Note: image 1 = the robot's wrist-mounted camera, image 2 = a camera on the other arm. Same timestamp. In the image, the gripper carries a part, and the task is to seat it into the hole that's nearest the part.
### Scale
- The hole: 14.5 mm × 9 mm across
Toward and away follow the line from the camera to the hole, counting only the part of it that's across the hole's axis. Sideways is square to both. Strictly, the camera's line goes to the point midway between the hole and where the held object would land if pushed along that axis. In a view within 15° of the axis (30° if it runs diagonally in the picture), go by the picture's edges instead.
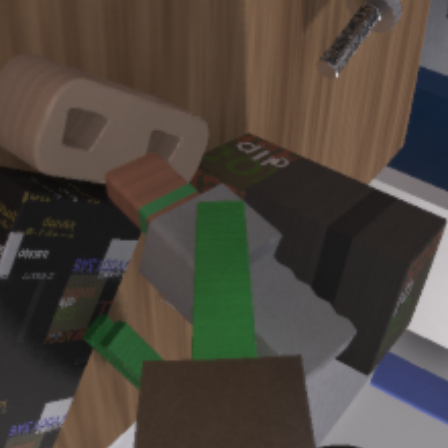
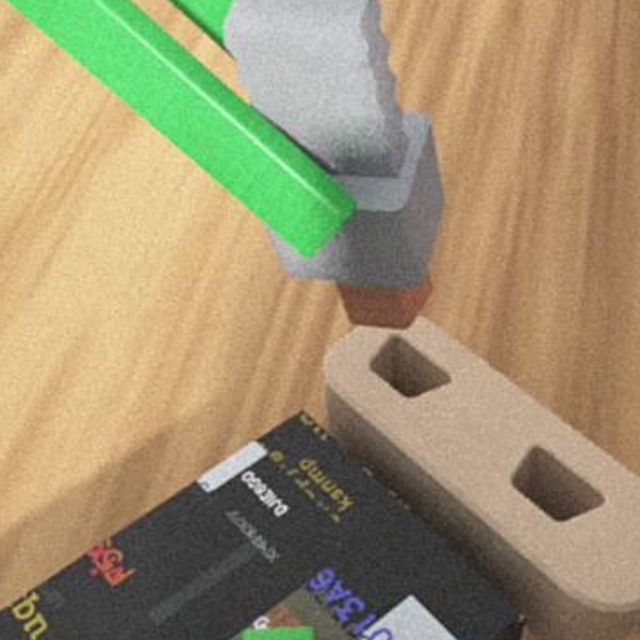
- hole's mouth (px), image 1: (84, 130)
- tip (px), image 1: (127, 175)
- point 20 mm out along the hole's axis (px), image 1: (148, 165)
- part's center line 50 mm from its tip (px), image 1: (297, 335)
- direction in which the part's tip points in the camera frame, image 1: [-0.70, -0.54, 0.47]
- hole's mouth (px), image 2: (406, 367)
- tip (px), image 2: (385, 305)
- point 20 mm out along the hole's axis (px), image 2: (408, 283)
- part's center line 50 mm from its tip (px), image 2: (312, 60)
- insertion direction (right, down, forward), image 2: [0.06, 0.63, 0.78]
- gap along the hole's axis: 16.9 mm
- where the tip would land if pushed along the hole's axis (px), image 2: (385, 376)
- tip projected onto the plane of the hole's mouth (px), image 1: (74, 145)

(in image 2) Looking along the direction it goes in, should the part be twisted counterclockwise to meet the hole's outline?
No.

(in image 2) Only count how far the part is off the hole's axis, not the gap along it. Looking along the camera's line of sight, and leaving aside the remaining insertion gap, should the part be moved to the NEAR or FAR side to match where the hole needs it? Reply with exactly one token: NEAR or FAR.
FAR

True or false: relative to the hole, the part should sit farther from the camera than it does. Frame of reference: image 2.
True

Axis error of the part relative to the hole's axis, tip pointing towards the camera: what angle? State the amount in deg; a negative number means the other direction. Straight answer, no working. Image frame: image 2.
-10.2

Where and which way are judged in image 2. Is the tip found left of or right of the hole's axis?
left

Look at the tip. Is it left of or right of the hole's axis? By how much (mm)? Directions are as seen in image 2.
left, 3.6 mm

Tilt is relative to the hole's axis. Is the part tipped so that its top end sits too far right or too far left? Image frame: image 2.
left

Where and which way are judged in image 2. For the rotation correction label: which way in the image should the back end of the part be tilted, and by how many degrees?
Right, 9.5°
